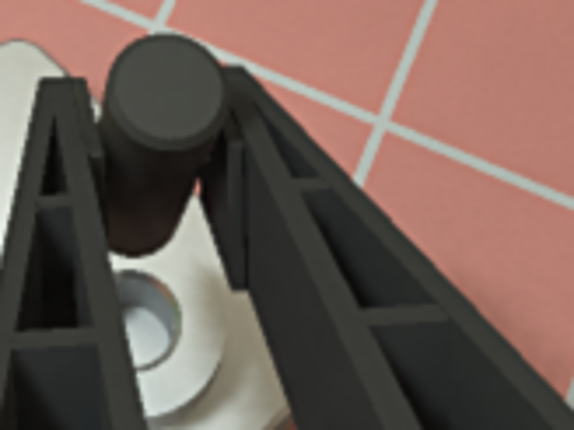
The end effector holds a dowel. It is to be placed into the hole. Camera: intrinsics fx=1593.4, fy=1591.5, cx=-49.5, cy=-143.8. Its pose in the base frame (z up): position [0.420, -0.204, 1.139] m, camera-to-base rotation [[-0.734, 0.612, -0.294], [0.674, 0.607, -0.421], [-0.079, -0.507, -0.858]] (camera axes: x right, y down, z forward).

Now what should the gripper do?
Swing the dowel's tail end 4° to the left and 3° toward the top of the picture, pivoting on its tip. Move the dowel 0.5 mm to the right and 2.5 mm toward the bottom of the picture. Then guide it straight in.

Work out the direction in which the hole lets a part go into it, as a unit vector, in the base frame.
[0.00, 0.00, -1.00]

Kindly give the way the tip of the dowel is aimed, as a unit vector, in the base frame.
[0.01, -0.08, -1.00]

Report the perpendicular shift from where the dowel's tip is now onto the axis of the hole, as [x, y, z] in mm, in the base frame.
[1.3, 2.2, 0.0]

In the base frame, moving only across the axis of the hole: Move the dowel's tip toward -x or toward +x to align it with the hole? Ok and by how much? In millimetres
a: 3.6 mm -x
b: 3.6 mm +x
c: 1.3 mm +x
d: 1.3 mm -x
c
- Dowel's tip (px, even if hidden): (130, 210)
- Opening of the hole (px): (130, 320)
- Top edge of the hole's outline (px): (128, 277)
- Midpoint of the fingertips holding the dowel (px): (143, 139)
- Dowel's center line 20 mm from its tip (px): (147, 156)
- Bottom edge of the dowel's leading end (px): (132, 252)

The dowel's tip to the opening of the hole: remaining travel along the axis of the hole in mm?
Can't tell exactly when looking along the axis: probably 20 to 42 mm. A side view would settle it.
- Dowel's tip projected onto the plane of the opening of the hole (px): (125, 301)
